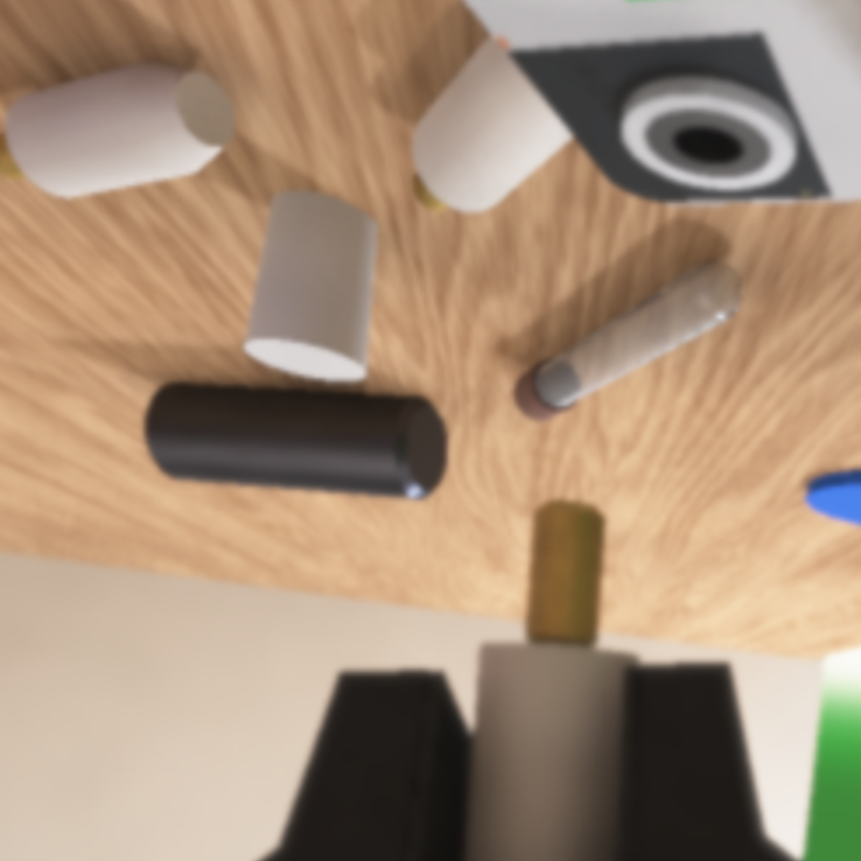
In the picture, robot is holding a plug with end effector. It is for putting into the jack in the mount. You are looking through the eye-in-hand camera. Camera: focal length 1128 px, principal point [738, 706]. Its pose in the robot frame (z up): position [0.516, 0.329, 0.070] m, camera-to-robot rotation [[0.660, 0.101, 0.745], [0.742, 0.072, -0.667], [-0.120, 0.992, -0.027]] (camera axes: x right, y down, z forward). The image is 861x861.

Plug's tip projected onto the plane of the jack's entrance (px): [620, 112]
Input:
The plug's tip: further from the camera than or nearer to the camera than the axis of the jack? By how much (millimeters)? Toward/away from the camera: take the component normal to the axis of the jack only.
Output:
2.4 mm nearer
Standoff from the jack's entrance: 30.2 mm
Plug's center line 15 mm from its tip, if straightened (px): [545, 703]
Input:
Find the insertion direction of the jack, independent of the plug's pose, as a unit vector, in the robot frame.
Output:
[0.00, 0.00, -1.00]
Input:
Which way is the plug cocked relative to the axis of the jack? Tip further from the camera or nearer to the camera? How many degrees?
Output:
0.5 deg further
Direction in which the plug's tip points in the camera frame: [0.06, -1.00, 0.03]
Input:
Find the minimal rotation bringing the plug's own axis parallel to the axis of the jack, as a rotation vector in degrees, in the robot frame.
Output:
[2, -2, 0]
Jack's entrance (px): [708, 145]
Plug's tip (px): [570, 505]
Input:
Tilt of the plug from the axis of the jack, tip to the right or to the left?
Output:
Left
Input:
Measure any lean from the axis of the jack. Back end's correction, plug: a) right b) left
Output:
b
